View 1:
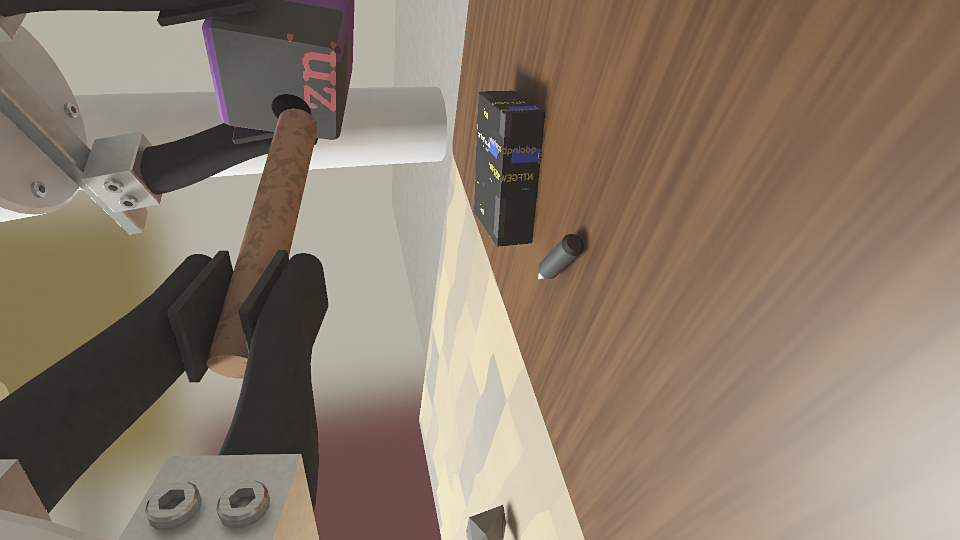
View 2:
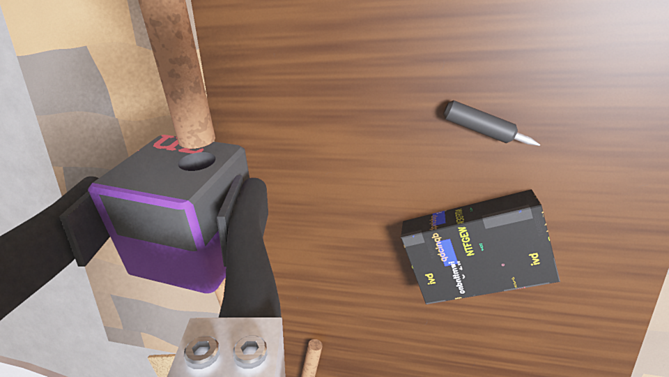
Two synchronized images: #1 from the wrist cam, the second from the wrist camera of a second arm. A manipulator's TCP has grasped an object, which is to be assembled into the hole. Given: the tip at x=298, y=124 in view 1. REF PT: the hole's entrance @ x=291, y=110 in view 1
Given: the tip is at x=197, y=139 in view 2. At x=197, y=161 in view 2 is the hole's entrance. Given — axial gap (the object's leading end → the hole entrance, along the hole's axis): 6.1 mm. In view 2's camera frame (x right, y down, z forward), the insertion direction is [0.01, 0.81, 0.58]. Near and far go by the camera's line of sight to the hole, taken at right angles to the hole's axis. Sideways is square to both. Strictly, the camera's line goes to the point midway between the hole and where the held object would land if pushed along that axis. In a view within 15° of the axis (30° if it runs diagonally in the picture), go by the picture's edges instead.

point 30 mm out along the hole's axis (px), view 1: x=271, y=182
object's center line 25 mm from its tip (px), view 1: x=282, y=185
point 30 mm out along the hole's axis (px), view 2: x=172, y=66
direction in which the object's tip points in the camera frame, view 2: [0.01, 0.81, 0.58]
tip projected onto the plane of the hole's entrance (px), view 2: x=201, y=156
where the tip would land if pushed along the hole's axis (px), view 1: x=301, y=111
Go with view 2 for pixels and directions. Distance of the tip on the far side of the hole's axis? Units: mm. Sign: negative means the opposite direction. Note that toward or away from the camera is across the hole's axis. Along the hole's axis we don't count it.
3
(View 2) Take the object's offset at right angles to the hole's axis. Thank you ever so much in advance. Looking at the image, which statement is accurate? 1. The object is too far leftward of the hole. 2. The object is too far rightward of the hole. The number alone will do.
2
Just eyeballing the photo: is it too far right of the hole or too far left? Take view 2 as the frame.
It's too far right.
